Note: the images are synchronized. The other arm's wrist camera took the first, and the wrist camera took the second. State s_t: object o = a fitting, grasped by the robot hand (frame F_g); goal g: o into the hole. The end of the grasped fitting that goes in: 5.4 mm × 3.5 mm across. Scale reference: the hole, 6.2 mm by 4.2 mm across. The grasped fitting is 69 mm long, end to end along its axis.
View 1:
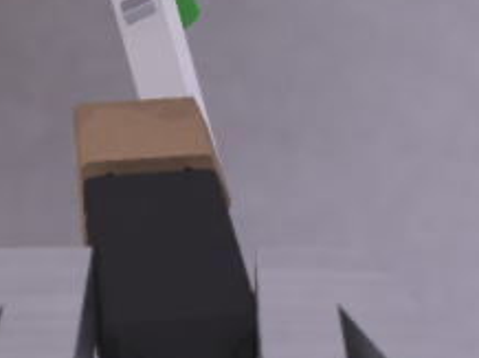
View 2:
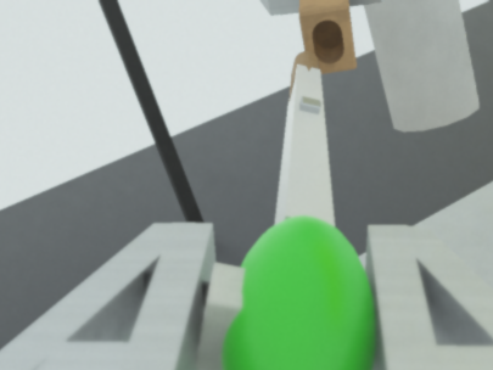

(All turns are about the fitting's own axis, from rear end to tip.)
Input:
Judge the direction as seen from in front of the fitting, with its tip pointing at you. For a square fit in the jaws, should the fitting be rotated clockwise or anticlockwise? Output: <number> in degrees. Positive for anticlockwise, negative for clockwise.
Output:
-13

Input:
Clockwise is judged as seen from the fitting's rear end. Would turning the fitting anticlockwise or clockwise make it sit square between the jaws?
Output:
Anticlockwise

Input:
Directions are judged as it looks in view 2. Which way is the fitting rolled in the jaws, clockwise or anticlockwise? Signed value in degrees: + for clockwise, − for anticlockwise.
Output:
+13

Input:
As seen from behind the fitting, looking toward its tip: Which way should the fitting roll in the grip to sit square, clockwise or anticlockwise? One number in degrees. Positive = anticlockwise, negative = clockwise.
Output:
+13
